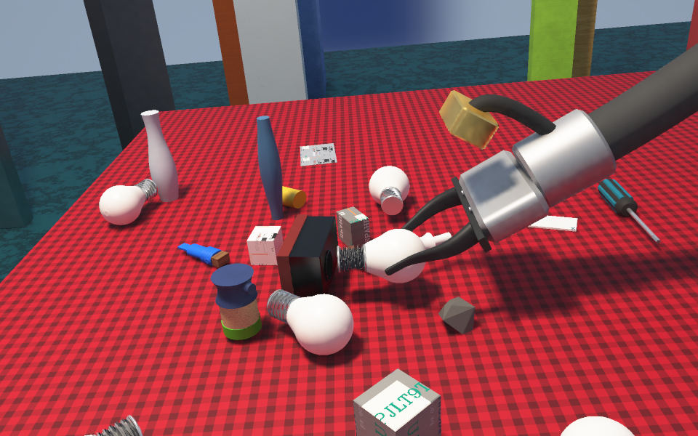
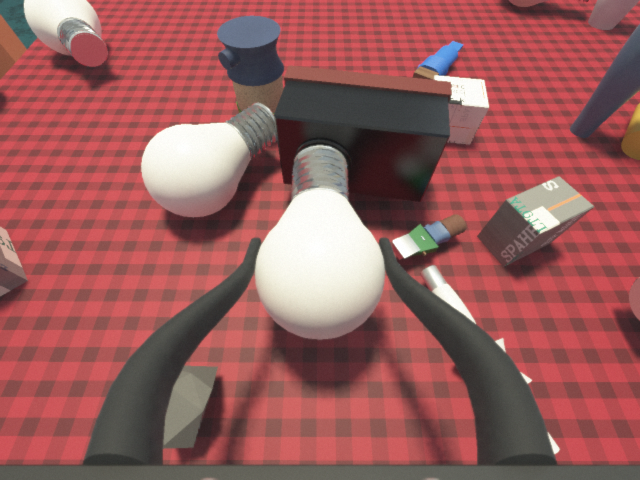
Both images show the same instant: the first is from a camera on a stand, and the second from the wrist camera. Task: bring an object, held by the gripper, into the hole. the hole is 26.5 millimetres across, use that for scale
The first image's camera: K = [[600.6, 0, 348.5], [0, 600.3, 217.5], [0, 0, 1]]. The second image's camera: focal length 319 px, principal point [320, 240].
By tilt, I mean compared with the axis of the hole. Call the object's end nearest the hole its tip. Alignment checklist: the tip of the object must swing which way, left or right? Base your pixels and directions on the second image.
right
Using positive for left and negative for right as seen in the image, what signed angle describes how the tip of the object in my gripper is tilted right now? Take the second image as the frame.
10°
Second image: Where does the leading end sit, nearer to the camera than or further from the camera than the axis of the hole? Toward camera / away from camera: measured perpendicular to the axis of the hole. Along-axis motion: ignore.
Nearer
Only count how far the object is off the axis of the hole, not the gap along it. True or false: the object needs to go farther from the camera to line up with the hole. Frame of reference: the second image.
True
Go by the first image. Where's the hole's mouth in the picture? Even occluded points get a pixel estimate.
[329, 265]
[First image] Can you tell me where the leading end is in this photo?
[337, 259]
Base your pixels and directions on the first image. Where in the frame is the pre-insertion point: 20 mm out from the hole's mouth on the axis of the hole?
[351, 266]
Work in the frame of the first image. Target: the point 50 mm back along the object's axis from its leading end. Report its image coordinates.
[392, 256]
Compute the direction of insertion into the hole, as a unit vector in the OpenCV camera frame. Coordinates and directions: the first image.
[-0.99, 0.00, 0.17]
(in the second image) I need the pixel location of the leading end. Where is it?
[320, 164]
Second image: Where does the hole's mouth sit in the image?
[323, 163]
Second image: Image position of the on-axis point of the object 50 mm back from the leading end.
[320, 258]
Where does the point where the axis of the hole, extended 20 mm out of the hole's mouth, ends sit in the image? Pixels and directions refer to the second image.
[316, 193]
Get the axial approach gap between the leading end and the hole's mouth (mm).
8.2 mm
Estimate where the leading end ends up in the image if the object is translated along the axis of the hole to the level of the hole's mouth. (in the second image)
[322, 152]
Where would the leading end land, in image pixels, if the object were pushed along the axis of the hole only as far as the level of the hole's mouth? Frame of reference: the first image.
[328, 259]
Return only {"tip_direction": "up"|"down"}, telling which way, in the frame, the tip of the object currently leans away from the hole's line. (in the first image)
{"tip_direction": "down"}
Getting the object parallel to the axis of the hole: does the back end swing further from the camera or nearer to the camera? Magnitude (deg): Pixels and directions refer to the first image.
Nearer, 9°
